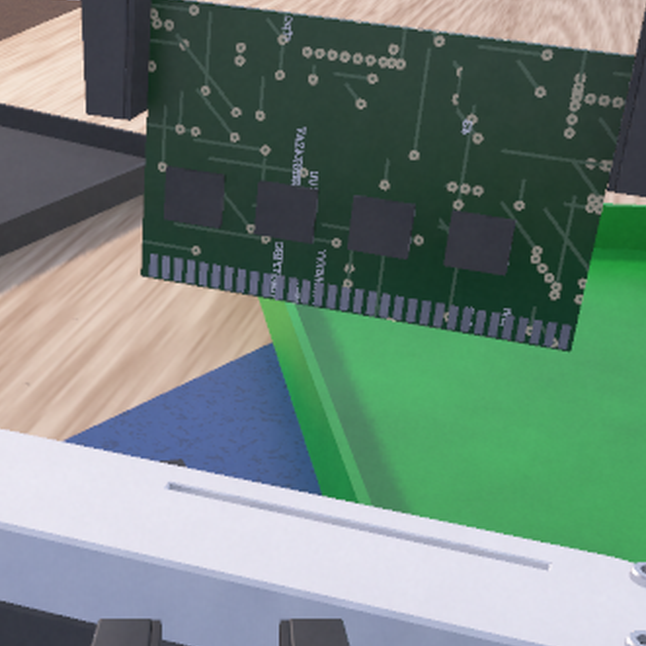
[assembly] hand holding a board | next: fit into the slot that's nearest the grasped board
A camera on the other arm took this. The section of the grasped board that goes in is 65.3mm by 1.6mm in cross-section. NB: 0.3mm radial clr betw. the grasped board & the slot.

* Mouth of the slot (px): [352, 524]
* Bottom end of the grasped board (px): [348, 311]
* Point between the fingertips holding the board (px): [370, 140]
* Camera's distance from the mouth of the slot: 22.3 cm
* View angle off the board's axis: 69 degrees
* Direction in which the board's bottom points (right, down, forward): [-0.07, 0.86, 0.50]
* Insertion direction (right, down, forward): [-0.07, 0.86, 0.50]
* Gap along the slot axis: 40.8 mm
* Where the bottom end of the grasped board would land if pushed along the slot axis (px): [320, 543]

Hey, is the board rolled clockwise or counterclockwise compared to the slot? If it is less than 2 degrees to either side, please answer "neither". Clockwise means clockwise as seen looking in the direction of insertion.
neither

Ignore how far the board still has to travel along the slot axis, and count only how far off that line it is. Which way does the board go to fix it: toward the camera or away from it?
Away from the camera, 7.5 mm.

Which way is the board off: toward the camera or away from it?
Toward the camera, 7.5 mm.

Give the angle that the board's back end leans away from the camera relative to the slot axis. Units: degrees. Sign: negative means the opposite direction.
0

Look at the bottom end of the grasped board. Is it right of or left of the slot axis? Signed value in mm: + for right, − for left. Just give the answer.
-4.9

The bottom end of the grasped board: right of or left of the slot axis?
Left
